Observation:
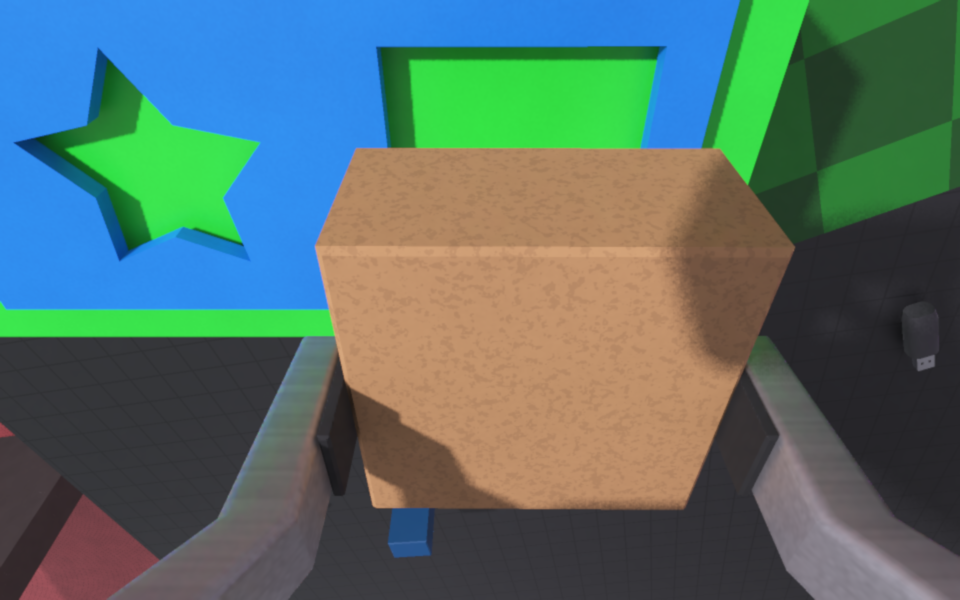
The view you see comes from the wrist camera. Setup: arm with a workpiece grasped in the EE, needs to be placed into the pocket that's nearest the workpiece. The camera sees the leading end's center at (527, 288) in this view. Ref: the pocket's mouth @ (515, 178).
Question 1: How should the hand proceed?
It's lined up and straight, so slide it straight in.
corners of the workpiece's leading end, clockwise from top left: (363, 150), (711, 151), (646, 387), (396, 386)
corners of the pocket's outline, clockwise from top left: (375, 46), (667, 46), (621, 278), (401, 278)
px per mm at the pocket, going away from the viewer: 4.3
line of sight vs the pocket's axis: 27°
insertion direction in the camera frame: [0.00, -0.63, 0.77]
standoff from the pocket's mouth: 37 mm
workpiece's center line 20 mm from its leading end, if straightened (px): (537, 381)
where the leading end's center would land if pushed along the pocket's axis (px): (516, 180)
